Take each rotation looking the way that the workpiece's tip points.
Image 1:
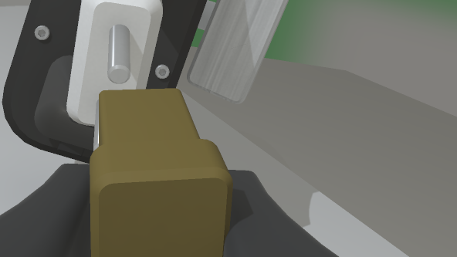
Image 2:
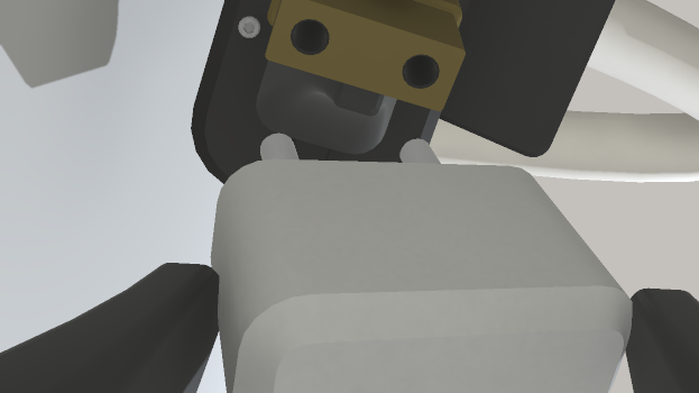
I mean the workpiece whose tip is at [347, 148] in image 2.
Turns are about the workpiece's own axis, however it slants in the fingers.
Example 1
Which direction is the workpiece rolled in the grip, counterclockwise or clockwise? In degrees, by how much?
10° clockwise

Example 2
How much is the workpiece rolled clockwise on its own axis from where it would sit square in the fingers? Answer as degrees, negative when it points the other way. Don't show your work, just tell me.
10

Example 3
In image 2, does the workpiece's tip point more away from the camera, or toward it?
Away
